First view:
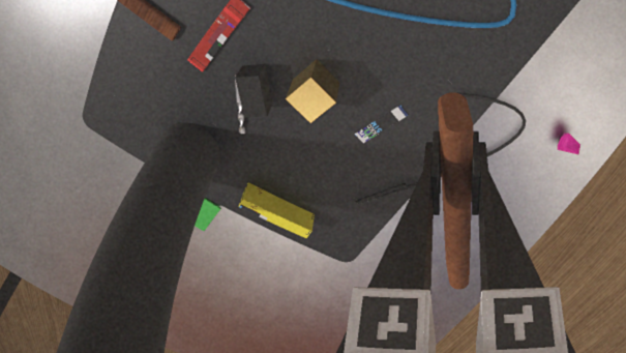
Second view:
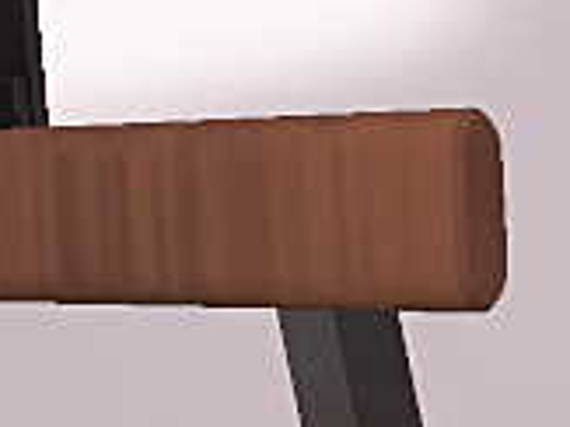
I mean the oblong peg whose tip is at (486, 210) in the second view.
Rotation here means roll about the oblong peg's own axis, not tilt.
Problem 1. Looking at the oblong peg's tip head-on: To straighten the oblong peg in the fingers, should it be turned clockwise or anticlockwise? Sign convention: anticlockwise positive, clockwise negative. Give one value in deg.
9
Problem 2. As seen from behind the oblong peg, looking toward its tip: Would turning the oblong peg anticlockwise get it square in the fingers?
no
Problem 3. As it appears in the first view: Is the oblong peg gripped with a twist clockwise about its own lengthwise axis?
no
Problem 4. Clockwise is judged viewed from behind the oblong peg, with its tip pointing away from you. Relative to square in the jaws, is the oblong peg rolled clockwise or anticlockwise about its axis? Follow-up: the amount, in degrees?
anticlockwise, 9°
